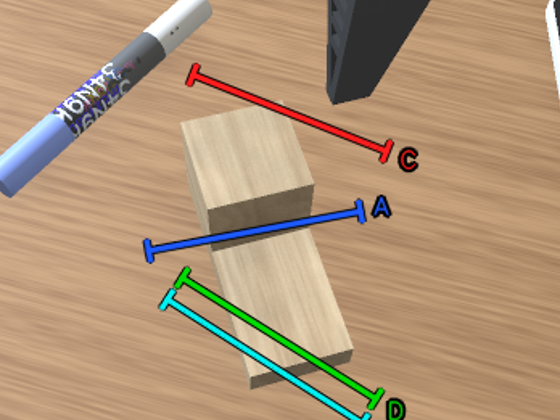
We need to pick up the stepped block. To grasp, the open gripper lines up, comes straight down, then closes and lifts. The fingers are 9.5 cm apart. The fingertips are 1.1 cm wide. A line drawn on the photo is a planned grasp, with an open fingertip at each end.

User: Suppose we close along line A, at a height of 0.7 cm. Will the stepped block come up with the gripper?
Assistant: Yes
